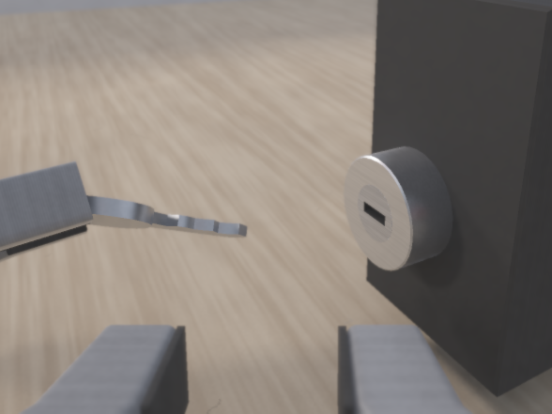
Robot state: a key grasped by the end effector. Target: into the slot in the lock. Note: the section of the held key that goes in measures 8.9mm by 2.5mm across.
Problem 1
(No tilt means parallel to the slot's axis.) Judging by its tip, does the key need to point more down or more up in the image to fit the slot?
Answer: up
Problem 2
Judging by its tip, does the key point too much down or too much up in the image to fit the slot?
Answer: down
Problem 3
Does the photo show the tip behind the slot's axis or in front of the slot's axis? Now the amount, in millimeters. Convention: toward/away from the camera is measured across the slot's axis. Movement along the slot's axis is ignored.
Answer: Behind, 7.8 mm
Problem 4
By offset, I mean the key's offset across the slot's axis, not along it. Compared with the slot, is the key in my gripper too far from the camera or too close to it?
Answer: It's too far from the camera.
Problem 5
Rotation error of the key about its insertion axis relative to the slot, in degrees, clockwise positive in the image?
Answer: -32
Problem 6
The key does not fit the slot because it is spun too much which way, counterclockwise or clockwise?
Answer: counterclockwise
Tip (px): [244, 232]
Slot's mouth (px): [374, 213]
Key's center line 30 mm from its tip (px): [115, 214]
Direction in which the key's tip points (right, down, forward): [0.88, 0.19, 0.42]
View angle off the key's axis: 70°
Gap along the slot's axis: 31.4 mm
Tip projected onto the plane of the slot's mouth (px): [354, 201]
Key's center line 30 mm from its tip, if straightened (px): [116, 267]
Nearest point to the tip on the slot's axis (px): [260, 246]
